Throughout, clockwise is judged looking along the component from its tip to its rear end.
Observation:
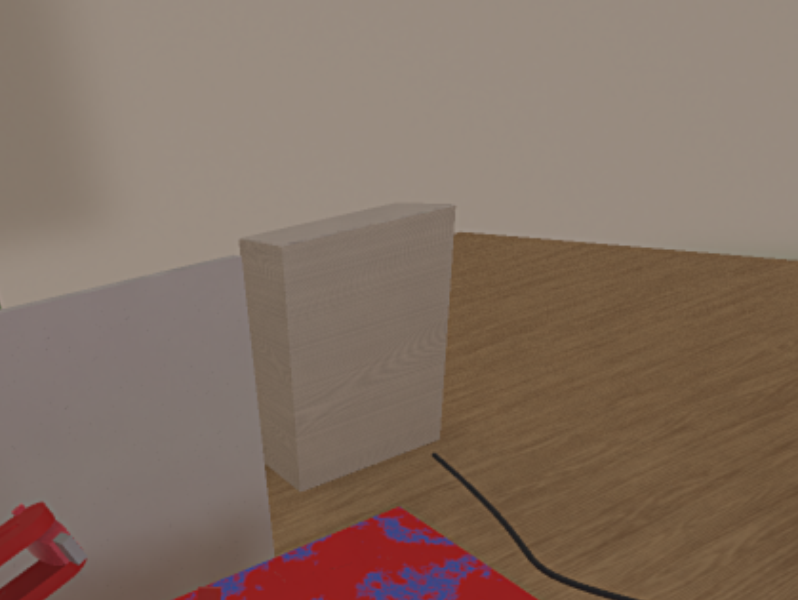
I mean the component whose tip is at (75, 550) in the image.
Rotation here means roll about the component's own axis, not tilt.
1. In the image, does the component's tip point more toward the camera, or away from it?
Toward
